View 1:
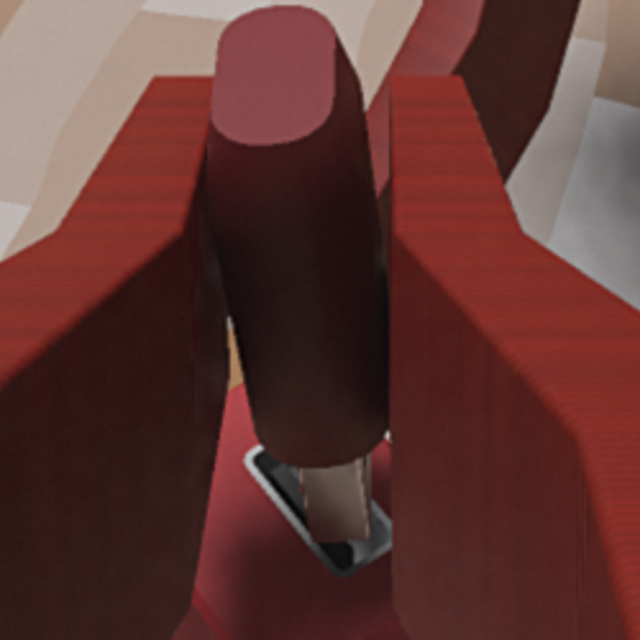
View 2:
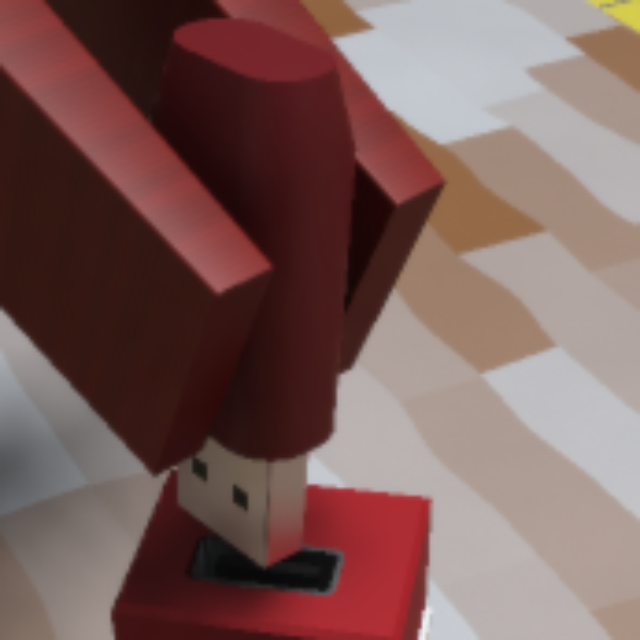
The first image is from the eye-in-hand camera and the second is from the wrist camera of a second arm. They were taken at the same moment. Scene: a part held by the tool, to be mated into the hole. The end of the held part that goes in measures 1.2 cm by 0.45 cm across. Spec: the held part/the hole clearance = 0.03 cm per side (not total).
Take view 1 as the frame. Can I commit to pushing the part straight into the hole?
Not yet. Tilt the part's top 5.3° to the right, pivoting on its bottom. Roll it 36.5° anticlockwise, as seen from its top. Move the part 1.7 mm to the left and 1.3 mm further from the camera. Then push it straight in.
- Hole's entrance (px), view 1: (320, 497)
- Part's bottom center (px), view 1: (342, 473)
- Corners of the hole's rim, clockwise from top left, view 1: (248, 458), (301, 426), (395, 537), (340, 574)
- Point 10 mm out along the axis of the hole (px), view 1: (318, 417)
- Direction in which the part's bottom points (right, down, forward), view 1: [0.09, 0.81, 0.59]
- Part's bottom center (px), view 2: (238, 527)
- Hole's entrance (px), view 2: (265, 564)
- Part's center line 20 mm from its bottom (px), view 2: (245, 324)
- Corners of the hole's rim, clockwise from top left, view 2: (203, 538), (339, 554), (329, 592), (189, 575)
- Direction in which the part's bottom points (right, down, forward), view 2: [-0.03, 0.75, 0.67]
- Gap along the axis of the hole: 4.7 mm
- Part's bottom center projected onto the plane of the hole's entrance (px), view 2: (241, 567)
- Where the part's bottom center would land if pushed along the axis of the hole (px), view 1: (343, 510)
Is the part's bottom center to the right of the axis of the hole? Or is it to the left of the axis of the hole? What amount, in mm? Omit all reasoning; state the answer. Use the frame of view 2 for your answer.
2.2 mm left
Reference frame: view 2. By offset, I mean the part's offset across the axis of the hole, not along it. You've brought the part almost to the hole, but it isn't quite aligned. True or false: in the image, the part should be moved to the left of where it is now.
False
